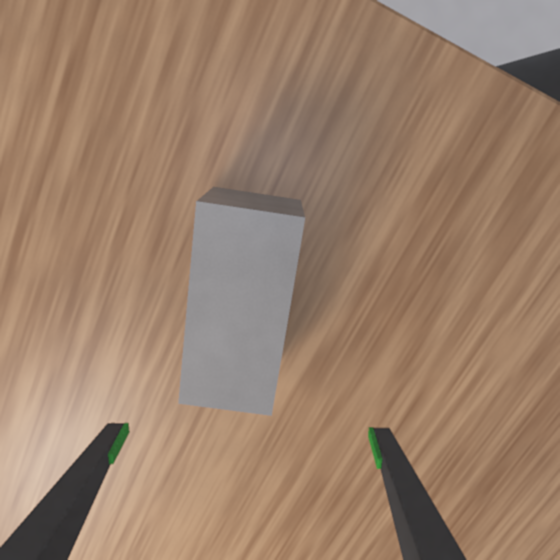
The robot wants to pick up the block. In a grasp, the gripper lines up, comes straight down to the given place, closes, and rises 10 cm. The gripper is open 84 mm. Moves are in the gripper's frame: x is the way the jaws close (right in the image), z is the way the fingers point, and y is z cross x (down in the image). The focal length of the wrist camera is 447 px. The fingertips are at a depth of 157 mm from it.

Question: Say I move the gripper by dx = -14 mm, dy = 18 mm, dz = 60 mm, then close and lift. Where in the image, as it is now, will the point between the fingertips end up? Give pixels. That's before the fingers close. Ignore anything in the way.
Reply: (228, 381)

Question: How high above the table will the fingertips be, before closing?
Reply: 61 mm

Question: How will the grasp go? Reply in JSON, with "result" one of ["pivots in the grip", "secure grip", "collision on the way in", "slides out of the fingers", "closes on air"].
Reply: {"result": "closes on air"}
